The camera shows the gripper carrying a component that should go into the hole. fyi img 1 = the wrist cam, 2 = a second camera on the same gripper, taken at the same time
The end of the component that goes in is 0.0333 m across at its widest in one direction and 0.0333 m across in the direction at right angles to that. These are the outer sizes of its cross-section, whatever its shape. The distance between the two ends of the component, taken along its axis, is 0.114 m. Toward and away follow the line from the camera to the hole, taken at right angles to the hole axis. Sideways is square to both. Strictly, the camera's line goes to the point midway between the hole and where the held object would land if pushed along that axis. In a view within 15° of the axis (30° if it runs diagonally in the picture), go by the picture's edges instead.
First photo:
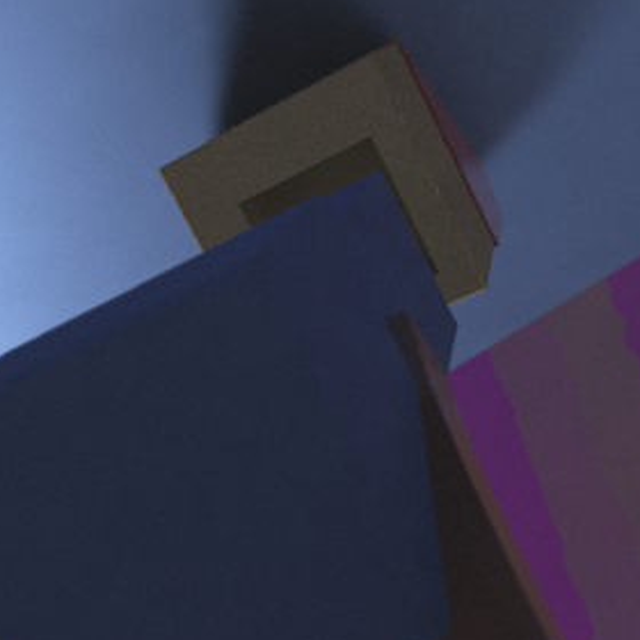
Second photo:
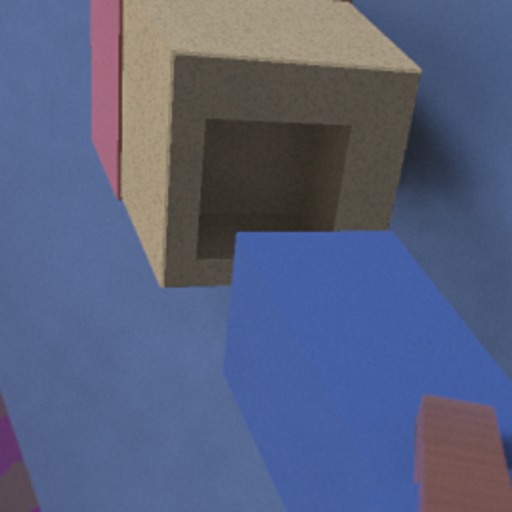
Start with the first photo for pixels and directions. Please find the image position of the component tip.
(342, 284)
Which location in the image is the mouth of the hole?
(337, 238)
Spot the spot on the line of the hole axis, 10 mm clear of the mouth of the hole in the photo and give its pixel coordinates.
(330, 247)
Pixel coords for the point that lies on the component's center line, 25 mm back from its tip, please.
(319, 320)
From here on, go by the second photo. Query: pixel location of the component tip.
(306, 302)
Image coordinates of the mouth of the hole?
(272, 193)
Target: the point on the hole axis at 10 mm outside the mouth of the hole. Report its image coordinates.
(286, 213)
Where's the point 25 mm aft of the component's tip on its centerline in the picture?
(348, 372)
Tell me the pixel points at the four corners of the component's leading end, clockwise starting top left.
(236, 232), (392, 231), (364, 361), (222, 372)
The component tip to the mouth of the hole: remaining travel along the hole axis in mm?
38 mm
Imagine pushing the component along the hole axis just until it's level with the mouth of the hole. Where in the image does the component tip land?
(253, 216)
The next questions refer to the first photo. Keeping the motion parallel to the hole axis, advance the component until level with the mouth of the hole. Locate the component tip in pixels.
(369, 242)
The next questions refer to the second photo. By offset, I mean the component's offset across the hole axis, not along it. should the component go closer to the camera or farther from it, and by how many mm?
closer to the camera, 2 mm
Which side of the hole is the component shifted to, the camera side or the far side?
The far side, 2 mm.
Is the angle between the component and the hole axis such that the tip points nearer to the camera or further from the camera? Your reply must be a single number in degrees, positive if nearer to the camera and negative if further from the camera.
+0.3
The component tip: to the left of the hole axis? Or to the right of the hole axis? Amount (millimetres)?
7 mm left
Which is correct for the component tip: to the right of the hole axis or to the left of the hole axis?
Left
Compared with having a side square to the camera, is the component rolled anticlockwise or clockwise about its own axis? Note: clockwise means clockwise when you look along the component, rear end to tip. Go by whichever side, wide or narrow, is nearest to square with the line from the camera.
Clockwise
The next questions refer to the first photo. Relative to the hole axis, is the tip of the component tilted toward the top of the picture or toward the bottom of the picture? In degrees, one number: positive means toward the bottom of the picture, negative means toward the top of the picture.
+0.2
